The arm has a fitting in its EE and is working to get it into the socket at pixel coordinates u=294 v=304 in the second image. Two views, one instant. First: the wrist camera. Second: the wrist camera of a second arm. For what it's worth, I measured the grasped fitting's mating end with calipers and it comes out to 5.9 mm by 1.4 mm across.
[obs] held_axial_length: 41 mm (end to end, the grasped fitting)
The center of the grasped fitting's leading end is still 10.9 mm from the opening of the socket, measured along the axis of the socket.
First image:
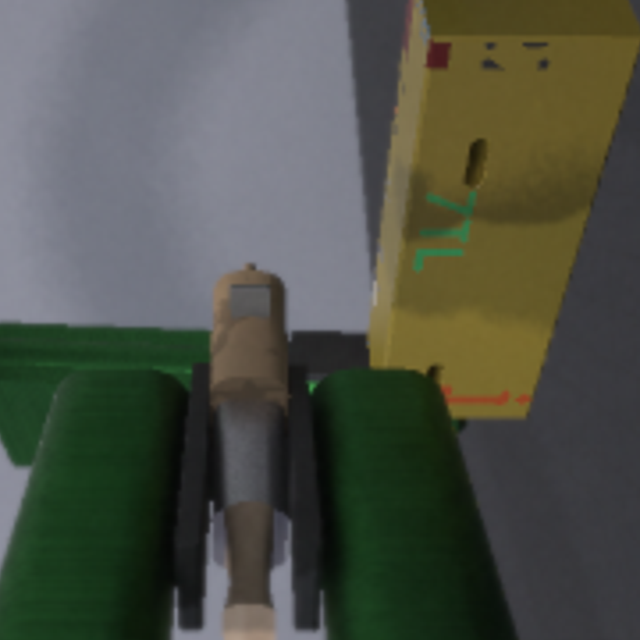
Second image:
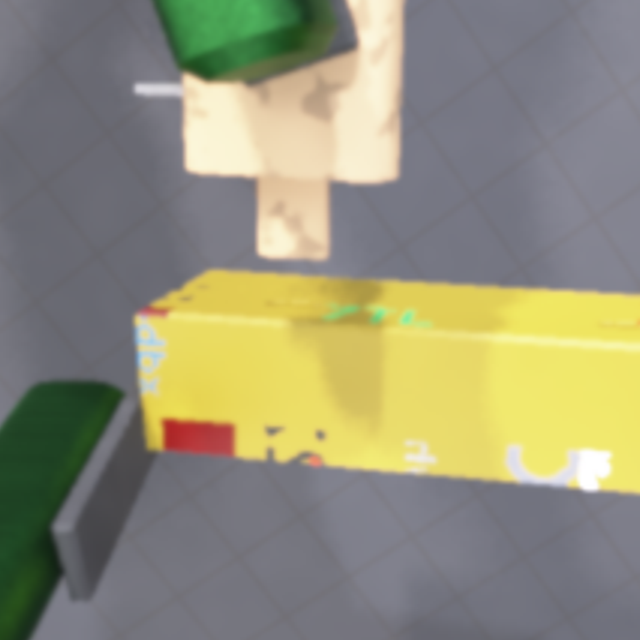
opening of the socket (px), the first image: (476, 163)
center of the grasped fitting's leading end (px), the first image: (249, 280)
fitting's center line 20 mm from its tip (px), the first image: (249, 431)
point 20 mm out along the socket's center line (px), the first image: (506, 294)
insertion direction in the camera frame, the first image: [0.00, -0.73, 0.69]
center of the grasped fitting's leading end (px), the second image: (293, 256)
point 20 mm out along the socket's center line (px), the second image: (291, 121)
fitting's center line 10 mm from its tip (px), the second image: (293, 130)
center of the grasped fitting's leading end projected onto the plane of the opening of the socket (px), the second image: (296, 382)
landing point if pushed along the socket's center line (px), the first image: (250, 213)
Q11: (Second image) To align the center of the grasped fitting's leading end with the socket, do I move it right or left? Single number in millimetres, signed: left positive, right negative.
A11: 0
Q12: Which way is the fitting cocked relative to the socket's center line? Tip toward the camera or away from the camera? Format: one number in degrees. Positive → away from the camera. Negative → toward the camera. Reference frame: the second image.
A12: 0
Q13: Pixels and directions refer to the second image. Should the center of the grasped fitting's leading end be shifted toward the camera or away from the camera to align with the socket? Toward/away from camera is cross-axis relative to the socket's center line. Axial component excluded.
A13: away
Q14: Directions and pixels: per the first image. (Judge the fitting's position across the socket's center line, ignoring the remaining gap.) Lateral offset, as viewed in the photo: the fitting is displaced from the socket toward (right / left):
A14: Left
